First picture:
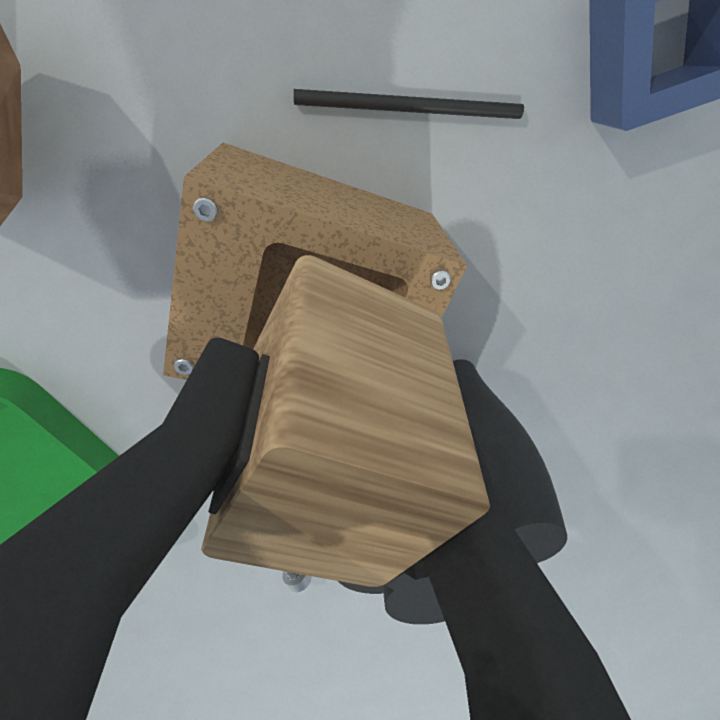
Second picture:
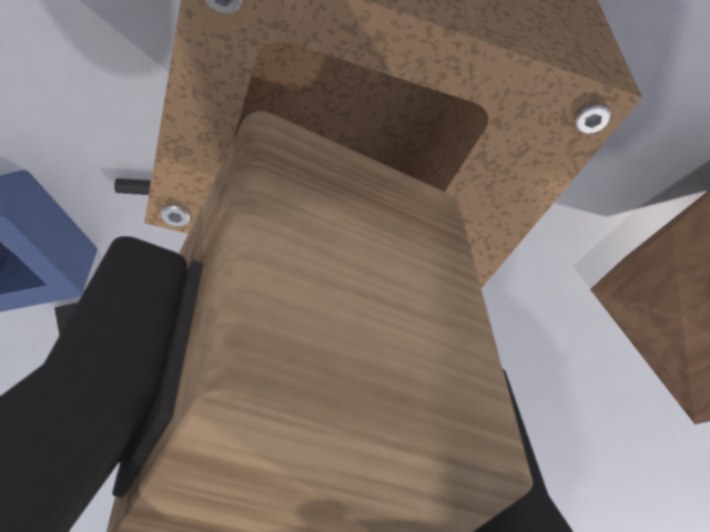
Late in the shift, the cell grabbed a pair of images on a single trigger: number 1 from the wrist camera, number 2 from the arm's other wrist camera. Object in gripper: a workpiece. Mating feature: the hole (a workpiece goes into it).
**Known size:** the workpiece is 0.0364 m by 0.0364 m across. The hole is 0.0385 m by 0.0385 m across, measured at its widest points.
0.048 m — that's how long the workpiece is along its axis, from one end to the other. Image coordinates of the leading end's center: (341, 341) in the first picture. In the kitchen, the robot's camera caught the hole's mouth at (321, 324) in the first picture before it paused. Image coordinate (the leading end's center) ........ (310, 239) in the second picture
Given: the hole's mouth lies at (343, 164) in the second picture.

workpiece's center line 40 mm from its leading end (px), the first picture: (338, 488)
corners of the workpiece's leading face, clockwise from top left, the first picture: (301, 249), (446, 315), (370, 407), (245, 365)
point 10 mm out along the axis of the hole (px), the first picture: (321, 344)
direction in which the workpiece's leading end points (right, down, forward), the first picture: [-0.03, -0.68, 0.74]
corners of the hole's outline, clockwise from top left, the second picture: (262, 33), (497, 110), (401, 258), (213, 210)
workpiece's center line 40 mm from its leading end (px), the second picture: (307, 456)
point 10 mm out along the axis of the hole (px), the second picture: (342, 204)
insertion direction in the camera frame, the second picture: [0.02, -0.77, 0.64]
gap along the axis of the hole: 15 mm
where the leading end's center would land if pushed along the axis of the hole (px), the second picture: (315, 179)
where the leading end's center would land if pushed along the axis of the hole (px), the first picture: (339, 312)

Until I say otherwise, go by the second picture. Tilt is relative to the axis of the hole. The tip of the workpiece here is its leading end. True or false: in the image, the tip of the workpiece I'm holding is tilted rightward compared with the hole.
False

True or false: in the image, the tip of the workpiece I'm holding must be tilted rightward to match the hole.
True

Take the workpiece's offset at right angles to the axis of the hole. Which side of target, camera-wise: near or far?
Far.

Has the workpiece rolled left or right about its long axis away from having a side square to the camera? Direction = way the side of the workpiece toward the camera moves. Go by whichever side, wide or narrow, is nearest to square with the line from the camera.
right

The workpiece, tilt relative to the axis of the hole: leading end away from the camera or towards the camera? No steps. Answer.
away

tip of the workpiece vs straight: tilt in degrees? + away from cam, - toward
+7.6°

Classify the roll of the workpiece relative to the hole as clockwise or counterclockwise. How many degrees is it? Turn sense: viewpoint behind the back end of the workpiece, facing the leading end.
clockwise, 9.1°

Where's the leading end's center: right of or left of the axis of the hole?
left

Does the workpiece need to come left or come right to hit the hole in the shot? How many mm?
Right, 5 mm
